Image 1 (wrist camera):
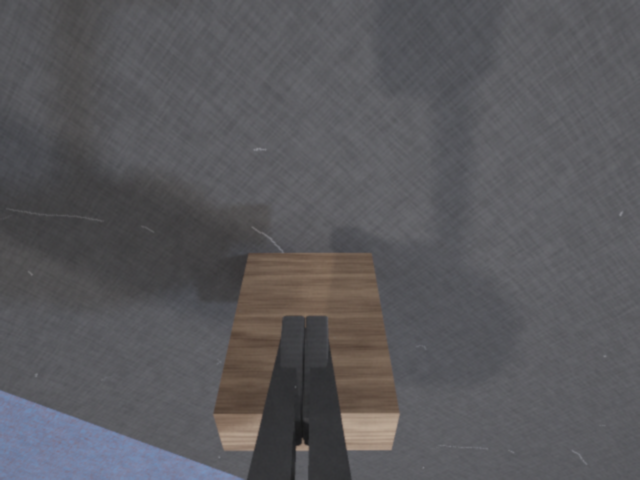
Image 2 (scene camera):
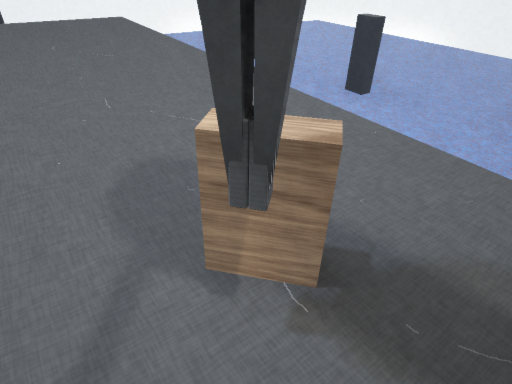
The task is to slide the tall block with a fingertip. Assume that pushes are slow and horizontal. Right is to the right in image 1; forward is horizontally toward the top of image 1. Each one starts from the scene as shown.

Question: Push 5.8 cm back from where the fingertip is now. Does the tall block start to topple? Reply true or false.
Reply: true

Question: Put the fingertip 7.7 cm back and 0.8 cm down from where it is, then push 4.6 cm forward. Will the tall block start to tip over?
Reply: Yes

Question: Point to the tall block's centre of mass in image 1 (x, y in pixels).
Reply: [309, 336]

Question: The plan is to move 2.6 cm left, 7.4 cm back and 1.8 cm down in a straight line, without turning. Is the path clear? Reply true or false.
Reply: false

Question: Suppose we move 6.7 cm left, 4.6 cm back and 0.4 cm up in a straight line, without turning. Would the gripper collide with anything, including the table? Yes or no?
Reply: Yes

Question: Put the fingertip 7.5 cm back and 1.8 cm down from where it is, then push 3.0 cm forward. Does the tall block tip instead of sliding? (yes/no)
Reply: yes

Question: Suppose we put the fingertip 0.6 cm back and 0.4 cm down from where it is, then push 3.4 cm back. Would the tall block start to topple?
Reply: Yes.
